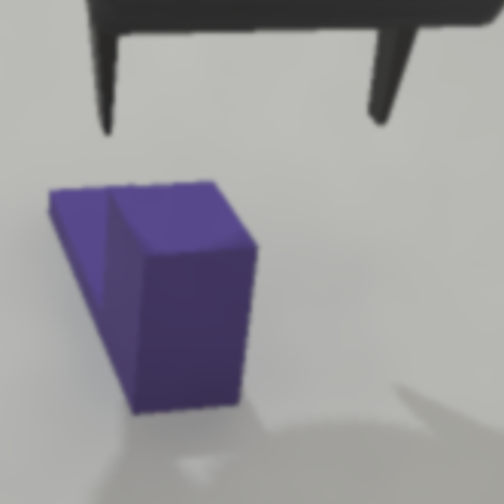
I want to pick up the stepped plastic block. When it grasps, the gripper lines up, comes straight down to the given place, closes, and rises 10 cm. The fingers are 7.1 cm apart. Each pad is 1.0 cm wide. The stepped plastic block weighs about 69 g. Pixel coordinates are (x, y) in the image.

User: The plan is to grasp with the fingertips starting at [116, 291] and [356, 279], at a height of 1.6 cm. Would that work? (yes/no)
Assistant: no
